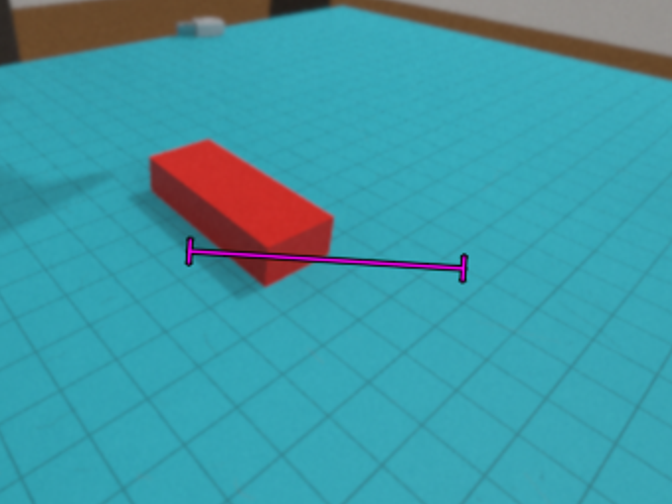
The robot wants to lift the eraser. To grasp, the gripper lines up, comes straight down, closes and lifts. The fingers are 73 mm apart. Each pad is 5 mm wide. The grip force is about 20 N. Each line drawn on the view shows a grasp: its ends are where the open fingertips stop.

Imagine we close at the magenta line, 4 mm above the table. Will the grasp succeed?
No.
